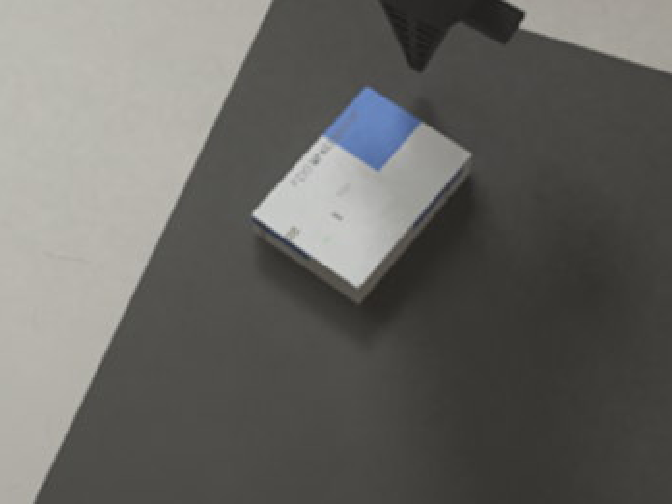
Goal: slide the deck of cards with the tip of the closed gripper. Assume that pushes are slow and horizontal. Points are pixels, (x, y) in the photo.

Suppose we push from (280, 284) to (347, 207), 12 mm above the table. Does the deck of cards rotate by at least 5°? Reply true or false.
false
